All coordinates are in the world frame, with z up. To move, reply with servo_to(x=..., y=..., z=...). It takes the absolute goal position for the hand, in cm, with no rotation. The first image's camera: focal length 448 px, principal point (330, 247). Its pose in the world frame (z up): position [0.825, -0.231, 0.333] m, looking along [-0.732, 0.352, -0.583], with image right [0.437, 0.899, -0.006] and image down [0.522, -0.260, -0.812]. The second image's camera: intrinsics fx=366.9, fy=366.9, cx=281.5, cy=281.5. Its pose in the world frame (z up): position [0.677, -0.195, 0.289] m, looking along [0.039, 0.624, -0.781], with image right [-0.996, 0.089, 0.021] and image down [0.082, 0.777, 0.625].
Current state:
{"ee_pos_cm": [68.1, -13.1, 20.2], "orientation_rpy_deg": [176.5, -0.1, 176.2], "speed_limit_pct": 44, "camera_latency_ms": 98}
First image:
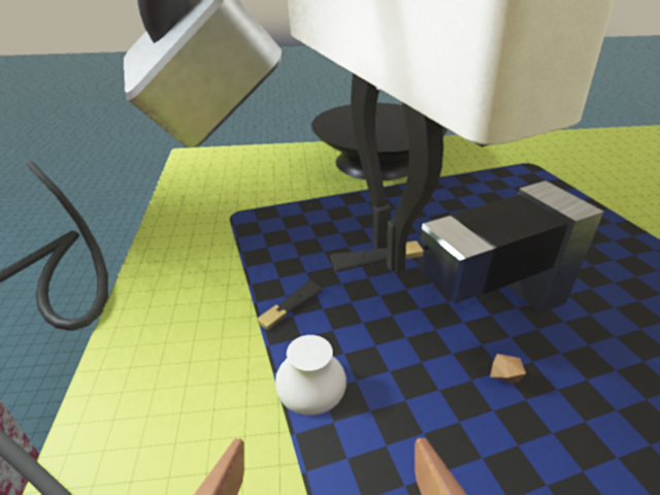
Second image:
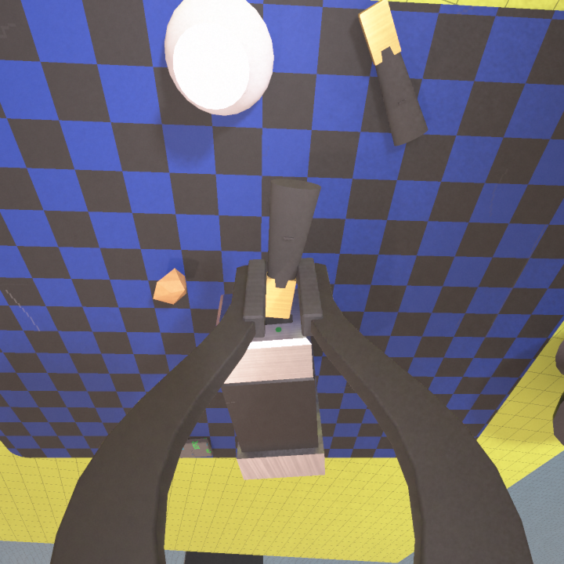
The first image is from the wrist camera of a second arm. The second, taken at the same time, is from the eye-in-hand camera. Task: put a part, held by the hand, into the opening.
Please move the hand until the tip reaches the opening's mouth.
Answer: servo_to(x=68.1, y=-12.4, z=19.7)
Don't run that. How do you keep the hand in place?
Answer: servo_to(x=68.1, y=-13.1, z=20.2)
